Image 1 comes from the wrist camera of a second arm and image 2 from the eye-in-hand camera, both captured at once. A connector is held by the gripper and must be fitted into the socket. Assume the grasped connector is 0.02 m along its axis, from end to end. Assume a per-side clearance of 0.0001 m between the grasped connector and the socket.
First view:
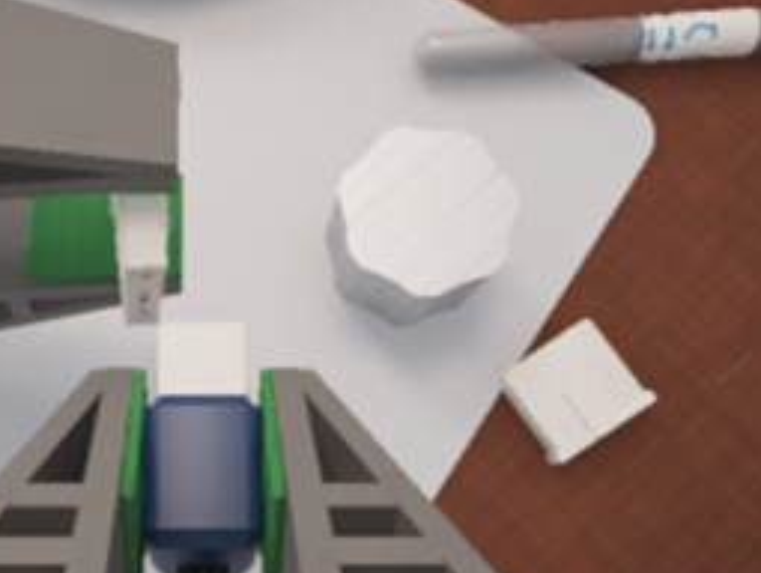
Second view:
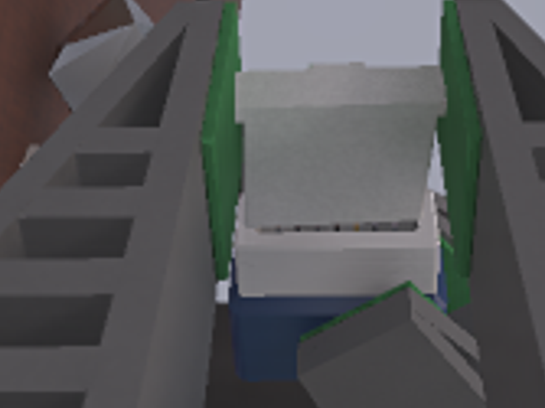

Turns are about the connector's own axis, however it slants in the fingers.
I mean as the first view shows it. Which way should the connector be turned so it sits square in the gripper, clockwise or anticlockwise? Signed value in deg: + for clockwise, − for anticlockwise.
-5
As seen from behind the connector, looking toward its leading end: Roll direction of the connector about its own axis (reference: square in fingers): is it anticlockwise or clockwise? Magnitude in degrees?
Anticlockwise, 5 degrees
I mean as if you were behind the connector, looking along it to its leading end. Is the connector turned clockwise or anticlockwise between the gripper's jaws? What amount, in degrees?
Anticlockwise, 5 degrees
